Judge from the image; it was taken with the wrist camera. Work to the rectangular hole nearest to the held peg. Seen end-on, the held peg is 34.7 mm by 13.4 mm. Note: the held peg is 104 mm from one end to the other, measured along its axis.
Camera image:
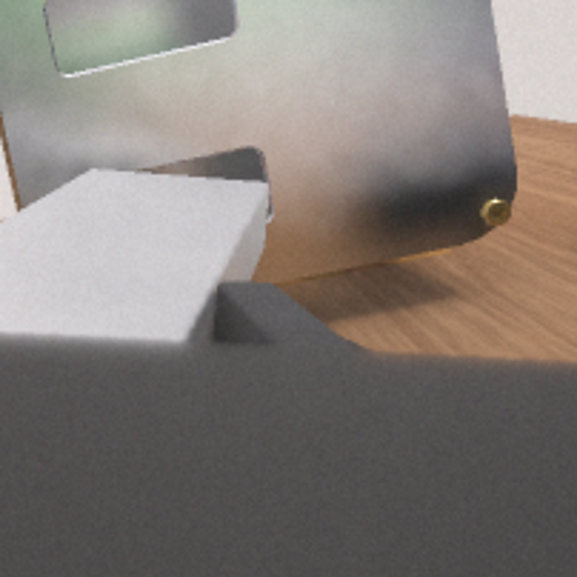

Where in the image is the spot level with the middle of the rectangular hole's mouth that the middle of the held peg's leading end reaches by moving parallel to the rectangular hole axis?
(162, 198)
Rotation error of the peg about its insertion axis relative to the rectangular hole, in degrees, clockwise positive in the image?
+15
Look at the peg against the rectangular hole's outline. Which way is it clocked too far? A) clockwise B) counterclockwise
A
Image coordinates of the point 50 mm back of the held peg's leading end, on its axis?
(117, 268)
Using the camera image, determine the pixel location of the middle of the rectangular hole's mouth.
(177, 202)
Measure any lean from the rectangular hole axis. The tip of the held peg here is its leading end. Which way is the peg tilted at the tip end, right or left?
Right
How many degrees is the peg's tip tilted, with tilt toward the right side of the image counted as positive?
19°
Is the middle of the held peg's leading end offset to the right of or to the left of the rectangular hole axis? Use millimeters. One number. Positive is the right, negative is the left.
-3.2
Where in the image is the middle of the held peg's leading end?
(174, 208)
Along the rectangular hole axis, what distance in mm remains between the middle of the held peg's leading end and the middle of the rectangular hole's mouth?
Can't tell exactly when looking along the axis: probably 2 to 24 mm. A look from the side would help.
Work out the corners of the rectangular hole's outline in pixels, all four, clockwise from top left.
(82, 184), (260, 146), (274, 220), (98, 257)
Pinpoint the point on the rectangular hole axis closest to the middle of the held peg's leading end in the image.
(191, 212)
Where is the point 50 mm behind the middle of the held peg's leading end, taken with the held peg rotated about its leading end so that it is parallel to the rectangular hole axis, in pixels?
(232, 254)
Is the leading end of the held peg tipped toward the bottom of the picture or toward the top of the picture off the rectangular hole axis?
Up
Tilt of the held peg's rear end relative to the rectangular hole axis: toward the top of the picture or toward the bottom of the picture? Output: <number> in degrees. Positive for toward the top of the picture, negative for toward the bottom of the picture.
-3
